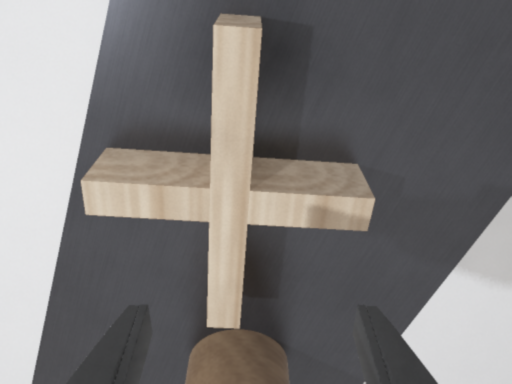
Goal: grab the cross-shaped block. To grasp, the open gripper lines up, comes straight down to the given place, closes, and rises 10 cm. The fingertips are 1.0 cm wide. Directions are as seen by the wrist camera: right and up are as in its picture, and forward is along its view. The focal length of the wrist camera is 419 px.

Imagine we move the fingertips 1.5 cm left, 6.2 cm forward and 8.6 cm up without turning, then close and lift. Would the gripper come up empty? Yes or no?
No

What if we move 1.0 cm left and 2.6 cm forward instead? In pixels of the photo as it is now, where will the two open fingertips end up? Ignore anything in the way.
[138, 291] and [299, 292]

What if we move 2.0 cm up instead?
[150, 236] and [354, 236]

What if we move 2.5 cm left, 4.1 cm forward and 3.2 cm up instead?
[107, 187] and [251, 187]

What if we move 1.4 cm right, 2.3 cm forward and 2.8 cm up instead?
[218, 198] and [383, 199]

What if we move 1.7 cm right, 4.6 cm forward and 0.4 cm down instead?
[233, 289] and [372, 289]

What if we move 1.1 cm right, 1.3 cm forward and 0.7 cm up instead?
[203, 278] and [384, 278]

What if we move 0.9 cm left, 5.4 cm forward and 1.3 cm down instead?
[162, 309] and [295, 309]
